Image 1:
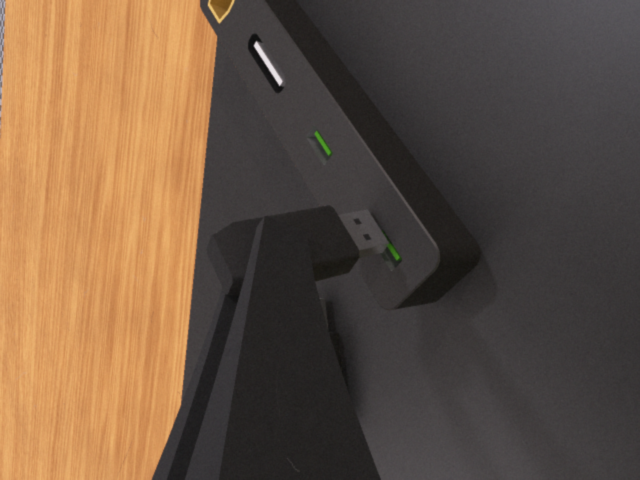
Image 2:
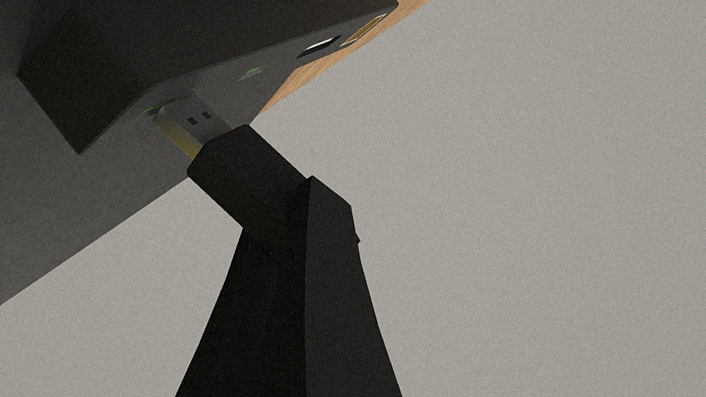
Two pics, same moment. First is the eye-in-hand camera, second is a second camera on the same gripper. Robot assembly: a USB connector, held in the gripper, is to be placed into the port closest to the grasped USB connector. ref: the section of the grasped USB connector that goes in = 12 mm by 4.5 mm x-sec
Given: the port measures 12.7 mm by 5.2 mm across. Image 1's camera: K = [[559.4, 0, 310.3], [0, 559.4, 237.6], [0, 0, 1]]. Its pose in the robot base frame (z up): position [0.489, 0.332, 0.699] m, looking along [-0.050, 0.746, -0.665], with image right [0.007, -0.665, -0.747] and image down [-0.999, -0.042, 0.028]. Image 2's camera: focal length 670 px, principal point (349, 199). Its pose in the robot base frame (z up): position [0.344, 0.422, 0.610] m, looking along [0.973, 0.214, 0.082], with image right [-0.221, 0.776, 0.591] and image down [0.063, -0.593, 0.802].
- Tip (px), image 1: (375, 230)
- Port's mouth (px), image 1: (385, 247)
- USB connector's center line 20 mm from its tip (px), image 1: (314, 244)
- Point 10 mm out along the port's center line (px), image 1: (359, 248)
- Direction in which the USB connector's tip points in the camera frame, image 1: [0.83, -0.18, 0.52]
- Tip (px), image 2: (174, 107)
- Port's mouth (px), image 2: (158, 108)
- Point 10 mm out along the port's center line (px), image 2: (189, 149)
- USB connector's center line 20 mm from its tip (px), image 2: (245, 173)
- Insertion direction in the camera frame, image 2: [-0.59, -0.80, -0.08]
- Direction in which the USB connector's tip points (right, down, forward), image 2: [-0.73, -0.68, 0.04]
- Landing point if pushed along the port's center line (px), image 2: (172, 104)
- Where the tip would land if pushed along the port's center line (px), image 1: (377, 230)

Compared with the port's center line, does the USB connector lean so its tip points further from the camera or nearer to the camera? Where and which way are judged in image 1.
Nearer

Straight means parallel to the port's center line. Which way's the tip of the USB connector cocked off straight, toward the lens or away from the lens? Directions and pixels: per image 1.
Toward

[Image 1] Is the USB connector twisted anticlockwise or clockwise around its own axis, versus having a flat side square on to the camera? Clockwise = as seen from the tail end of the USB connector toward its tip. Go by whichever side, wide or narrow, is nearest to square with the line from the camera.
Anticlockwise

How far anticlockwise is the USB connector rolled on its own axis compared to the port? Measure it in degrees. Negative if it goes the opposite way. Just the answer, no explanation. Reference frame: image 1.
-1.4

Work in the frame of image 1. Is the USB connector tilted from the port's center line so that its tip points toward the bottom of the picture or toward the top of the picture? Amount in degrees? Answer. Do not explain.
8.2 deg up

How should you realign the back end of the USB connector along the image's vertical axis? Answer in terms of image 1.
Tilt it up

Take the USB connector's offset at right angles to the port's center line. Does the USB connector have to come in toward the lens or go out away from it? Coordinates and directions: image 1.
in

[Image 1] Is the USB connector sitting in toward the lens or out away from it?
out
